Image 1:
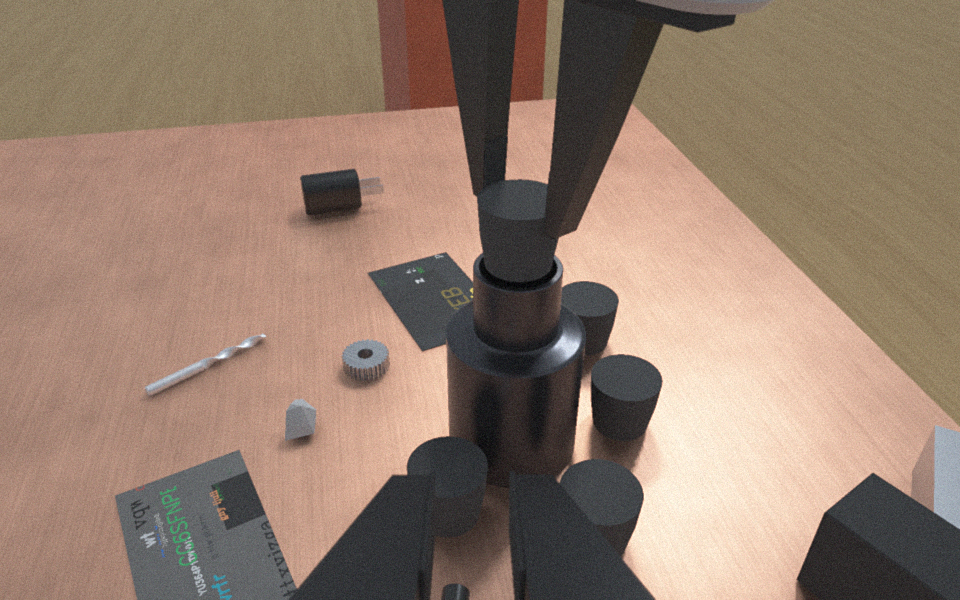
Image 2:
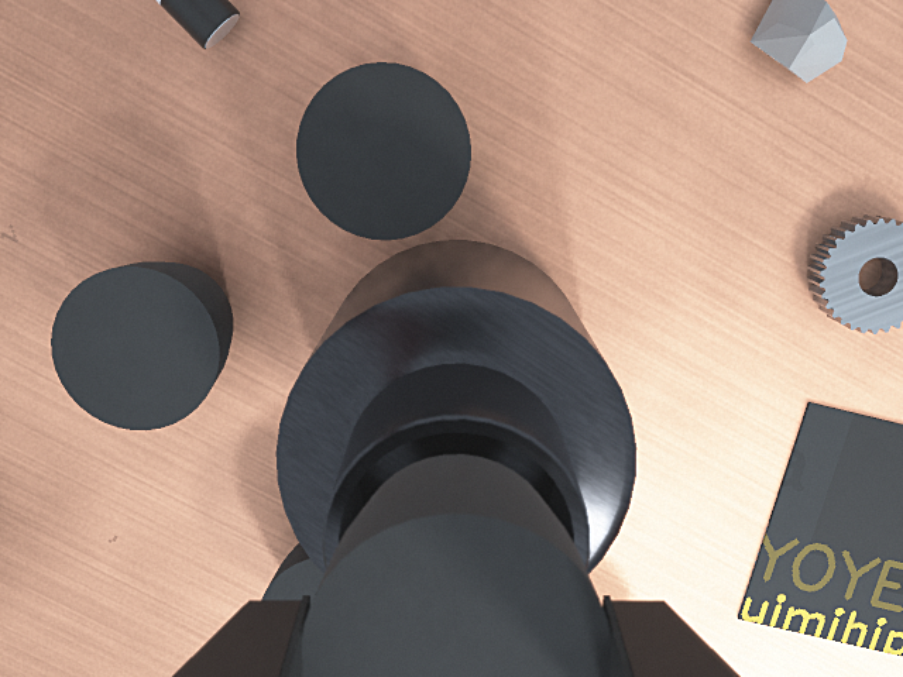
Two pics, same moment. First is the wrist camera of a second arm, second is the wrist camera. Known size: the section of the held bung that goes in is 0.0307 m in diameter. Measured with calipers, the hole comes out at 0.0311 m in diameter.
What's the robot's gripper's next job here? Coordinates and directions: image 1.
It's lined up and straight, so push it straight in.
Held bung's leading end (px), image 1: (518, 263)
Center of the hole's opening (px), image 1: (518, 266)
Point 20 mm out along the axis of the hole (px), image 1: (519, 221)
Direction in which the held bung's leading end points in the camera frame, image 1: [0.00, 0.82, 0.58]
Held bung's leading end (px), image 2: (456, 550)
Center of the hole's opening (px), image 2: (456, 545)
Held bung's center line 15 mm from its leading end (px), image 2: (456, 602)
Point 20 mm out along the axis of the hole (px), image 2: (456, 616)
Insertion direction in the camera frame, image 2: [0.00, -0.22, 0.98]
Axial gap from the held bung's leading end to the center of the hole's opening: 1.5 mm
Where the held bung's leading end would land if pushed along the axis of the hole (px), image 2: (456, 545)
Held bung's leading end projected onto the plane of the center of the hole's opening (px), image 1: (518, 266)
